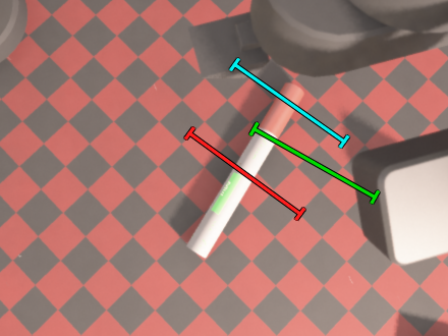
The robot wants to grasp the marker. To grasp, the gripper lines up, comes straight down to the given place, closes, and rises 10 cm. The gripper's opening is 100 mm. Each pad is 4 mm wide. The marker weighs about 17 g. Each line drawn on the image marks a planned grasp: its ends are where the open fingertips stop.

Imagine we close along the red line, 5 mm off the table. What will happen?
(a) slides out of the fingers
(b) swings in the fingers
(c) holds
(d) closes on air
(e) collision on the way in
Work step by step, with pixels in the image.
Open fingertips: (189, 133) and (300, 213)
Way in: clear.
The fingers overlap it by 11 mm from their tips.
Width at the pads: 16 mm
Once gripped, the pads press on it about 5° from head-on.
Weight: about 17 g
Center of mass: (246, 167), 4 mm horizontally from the middle of where it's gripped
The pads can hold that.
Answer: c
